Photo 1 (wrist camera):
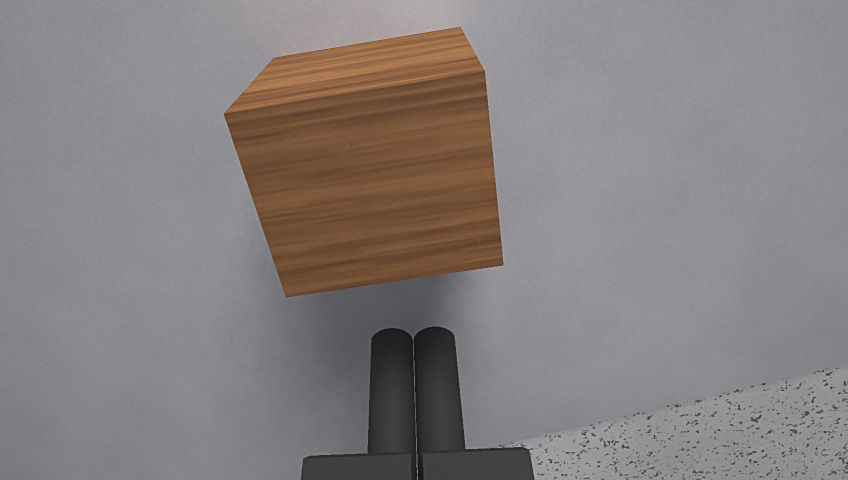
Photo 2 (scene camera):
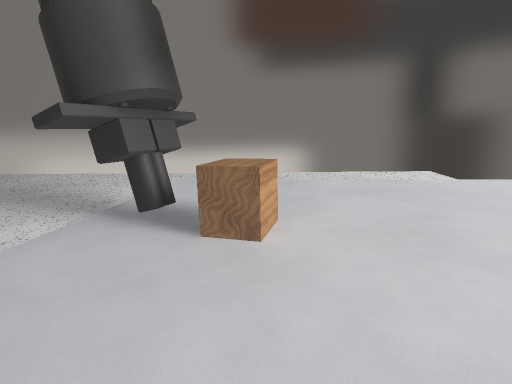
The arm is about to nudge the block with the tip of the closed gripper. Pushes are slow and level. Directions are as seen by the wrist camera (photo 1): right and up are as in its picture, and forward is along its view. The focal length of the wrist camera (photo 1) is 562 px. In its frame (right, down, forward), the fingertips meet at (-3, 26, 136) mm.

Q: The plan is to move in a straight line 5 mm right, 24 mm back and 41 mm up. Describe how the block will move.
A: It slides, and turns counterclockwise by about 15° (seen from above).
